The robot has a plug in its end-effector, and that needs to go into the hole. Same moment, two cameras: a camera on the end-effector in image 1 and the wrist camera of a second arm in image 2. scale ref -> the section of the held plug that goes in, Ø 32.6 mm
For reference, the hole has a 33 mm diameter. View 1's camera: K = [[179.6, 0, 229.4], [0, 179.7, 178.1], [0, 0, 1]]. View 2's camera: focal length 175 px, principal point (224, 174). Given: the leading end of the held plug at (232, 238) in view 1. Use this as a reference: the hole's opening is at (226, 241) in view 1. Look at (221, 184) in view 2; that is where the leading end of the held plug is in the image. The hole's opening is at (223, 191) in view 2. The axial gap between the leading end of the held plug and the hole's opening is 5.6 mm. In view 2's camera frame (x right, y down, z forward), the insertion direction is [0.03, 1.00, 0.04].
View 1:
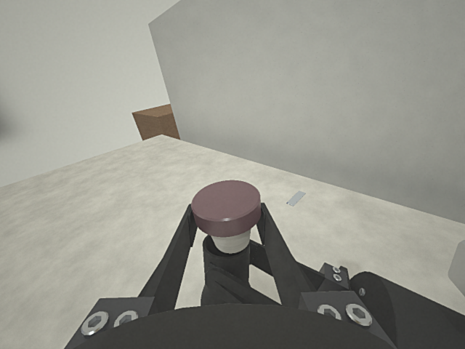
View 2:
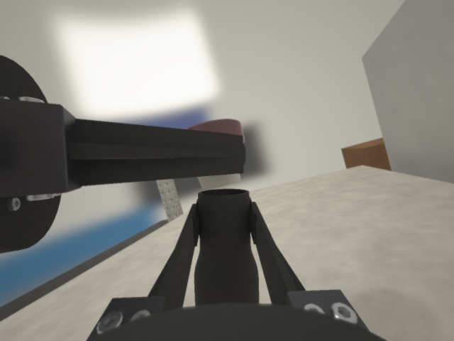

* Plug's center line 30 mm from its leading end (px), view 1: (227, 206)
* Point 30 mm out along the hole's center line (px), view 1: (225, 207)
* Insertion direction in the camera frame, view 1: [0.01, 0.95, 0.31]
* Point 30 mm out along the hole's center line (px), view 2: (222, 150)
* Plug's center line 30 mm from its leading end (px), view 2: (211, 142)
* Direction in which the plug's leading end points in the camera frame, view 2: [0.24, 0.97, 0.01]
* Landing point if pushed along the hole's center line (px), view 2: (221, 192)
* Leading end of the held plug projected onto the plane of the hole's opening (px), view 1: (232, 244)

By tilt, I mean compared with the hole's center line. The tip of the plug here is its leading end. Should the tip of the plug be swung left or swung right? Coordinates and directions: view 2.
It should be swung left.

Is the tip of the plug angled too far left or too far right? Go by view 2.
Too far right

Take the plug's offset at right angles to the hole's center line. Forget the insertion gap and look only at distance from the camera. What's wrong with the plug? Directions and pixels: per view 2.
Too close to the camera.

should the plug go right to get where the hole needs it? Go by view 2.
yes

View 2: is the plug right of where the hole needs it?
no
